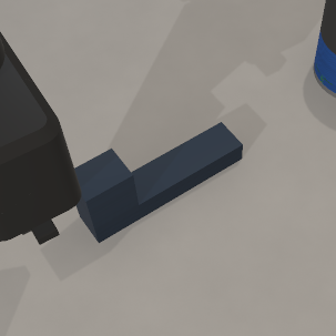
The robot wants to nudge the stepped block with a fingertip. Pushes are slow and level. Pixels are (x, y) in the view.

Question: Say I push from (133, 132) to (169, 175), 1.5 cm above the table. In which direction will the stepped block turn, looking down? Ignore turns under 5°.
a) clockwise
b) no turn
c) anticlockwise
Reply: a
